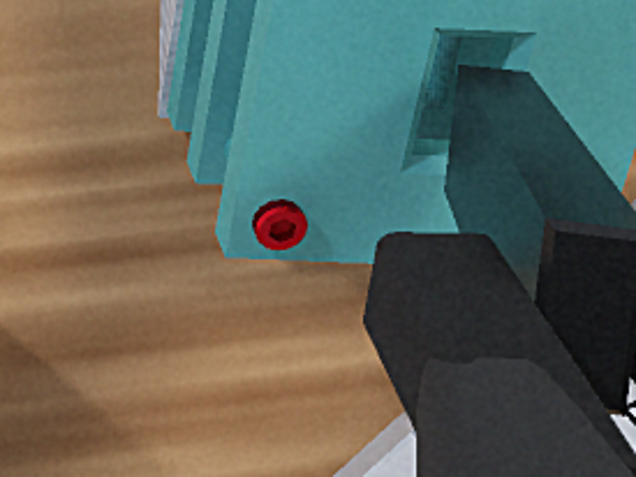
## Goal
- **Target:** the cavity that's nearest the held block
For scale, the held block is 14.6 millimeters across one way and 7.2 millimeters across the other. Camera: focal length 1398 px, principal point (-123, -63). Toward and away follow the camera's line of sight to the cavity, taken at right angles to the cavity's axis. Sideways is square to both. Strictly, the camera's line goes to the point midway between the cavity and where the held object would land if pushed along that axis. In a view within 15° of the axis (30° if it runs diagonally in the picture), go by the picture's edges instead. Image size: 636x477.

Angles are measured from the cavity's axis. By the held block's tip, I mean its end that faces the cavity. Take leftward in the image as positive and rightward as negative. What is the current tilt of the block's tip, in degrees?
-3°
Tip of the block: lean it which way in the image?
Left
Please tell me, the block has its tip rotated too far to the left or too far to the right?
Too far to the right.
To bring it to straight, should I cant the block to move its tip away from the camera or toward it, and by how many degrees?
Tip toward the camera, 22°
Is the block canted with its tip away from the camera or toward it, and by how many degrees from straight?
Tip away from the camera, 22°
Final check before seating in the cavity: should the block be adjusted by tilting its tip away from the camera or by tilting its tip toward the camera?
It should be adjusted by tilting its tip 22° toward the camera.
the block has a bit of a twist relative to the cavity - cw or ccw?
ccw
